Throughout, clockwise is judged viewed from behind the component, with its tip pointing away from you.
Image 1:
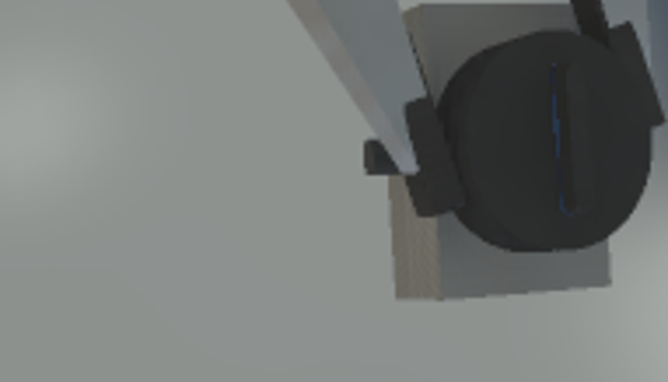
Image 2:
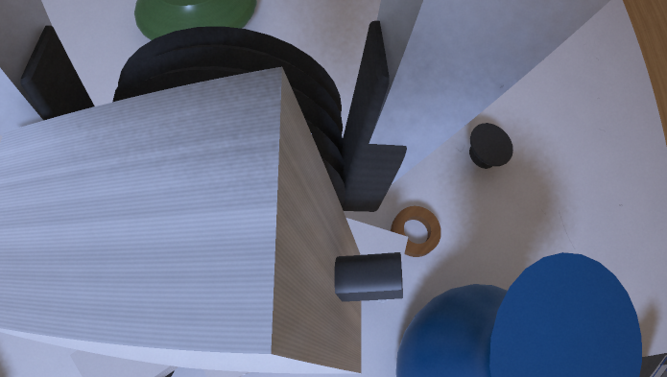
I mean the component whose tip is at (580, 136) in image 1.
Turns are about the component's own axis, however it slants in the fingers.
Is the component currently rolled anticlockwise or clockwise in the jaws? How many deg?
Anticlockwise, 17.1°
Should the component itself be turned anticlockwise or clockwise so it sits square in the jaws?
Clockwise
